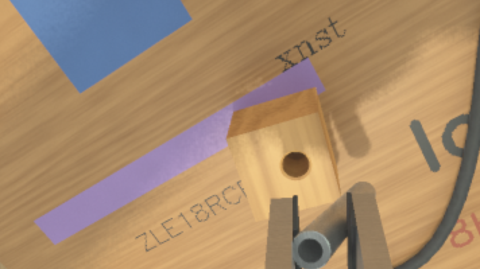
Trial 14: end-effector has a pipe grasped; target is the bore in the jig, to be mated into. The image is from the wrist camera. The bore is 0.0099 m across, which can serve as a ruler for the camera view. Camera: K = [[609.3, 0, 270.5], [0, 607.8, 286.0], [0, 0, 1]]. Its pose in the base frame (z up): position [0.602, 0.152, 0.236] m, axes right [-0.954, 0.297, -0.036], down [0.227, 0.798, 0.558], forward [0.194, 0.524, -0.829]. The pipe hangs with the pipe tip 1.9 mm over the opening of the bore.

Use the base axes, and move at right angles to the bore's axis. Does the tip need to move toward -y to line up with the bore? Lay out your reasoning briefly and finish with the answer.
Move to the right ≈ -22.7 mm, along [-0.99, 0.15, 0.00]
Move away from the viewer ≈ -13.6 mm, along [0.15, 0.99, 0.00]
y: -22.7 × 0.15 + -13.6 × 0.99 = -16.9 mm
=> Yes

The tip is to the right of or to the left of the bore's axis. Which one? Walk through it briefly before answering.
Tip at (362, 194), bore at (295, 165)
Gap along the axis ≈ 1.9 mm
Pushed straight in, it lands at (362, 192)
Its miss has a component of 63.2 px to the right
Scale that way ≈ 2.78 px/mm
Offset = 63.2 / 2.78 = 22.7 mm
=> Right

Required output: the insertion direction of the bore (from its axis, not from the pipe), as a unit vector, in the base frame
[0.00, 0.00, -1.00]

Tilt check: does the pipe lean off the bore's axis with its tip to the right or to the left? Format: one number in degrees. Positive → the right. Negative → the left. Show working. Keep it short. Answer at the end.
Tip at (362, 194)
50 mm back along its center line: (337, 221)
If it were straight, that would be at (377, 267)
The difference has a component of 35.3 px to the left
At about 3.46 px/mm, that's 35.3 / 3.46 = 10.2 mm
Its tail end leans asin(10.2 / 50) = 12° that way, so its tip points to the right
=> 12

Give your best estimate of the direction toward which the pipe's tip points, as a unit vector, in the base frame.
[-0.16, 0.33, -0.93]

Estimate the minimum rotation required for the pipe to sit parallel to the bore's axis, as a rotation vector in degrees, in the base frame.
[-19, -9, 0]

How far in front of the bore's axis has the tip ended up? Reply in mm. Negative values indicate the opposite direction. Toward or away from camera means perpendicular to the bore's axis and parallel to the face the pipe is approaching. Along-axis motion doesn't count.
-13.6

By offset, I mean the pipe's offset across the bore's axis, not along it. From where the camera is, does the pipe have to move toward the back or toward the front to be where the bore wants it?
front

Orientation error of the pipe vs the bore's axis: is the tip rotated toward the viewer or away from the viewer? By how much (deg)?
18 deg away
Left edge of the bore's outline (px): (282, 167)
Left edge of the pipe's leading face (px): (349, 195)
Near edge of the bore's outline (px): (294, 152)
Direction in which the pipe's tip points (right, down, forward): [0.28, -0.29, 0.91]
